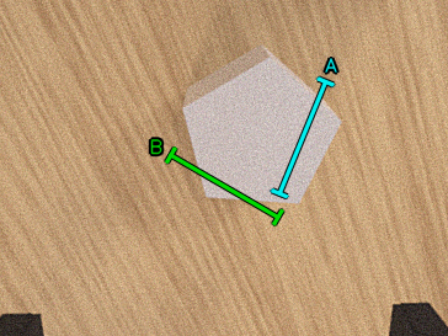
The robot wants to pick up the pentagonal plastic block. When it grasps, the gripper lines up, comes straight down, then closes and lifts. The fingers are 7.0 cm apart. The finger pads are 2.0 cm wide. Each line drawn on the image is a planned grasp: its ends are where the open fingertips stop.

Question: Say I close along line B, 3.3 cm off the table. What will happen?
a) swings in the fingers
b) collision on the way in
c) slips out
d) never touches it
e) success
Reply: c
